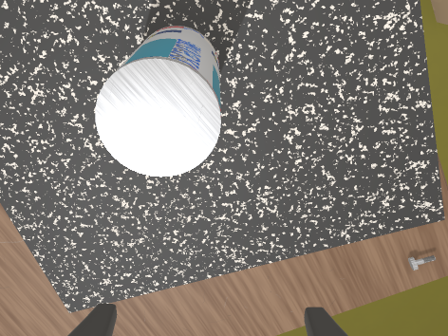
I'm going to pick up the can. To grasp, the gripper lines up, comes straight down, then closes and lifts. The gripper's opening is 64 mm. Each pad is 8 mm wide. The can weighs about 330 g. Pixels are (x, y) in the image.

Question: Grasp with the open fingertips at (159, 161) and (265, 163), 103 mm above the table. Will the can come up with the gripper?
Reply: No
